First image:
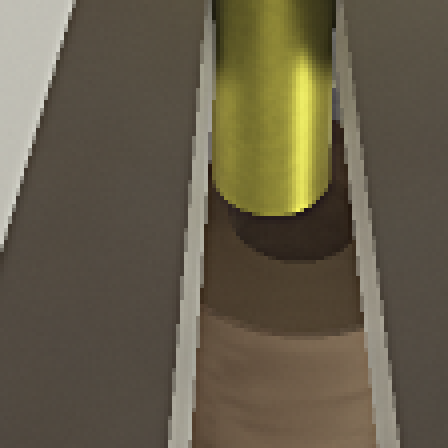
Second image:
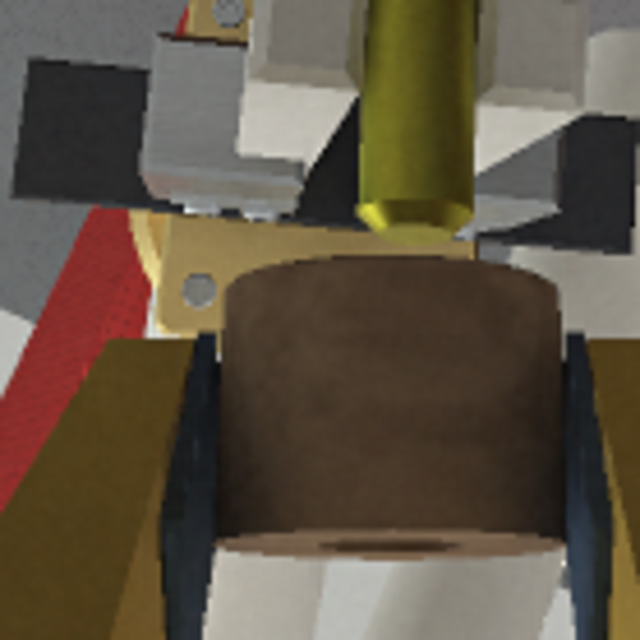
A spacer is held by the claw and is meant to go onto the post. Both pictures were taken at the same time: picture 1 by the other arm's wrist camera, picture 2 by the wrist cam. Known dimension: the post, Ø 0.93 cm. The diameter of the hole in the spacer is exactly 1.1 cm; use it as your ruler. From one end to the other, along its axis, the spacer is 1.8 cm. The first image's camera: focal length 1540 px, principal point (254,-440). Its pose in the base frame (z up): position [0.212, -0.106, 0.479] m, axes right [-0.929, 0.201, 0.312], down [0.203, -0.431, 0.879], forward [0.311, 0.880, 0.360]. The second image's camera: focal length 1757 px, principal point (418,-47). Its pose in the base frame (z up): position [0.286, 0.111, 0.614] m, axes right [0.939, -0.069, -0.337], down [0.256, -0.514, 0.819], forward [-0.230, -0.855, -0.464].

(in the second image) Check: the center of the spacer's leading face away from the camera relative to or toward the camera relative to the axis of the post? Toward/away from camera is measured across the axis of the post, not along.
Toward
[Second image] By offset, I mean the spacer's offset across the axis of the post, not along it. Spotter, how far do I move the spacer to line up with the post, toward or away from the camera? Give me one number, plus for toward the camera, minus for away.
-3.7 mm
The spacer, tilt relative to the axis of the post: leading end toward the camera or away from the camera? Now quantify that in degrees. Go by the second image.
Toward, 1°
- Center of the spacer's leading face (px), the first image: (294,212)
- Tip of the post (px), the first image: (270,189)
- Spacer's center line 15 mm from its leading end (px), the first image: (286,354)
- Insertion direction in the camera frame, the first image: [0.01, -0.94, -0.33]
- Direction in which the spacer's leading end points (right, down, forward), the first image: [0.04, -0.95, -0.32]
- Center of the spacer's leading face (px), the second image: (392,292)
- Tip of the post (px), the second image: (415,235)
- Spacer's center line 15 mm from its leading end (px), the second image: (390,499)
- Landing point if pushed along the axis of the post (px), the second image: (394,221)
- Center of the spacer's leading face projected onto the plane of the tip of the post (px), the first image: (296,158)
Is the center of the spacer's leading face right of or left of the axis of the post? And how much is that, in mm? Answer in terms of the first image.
Right, 2.0 mm
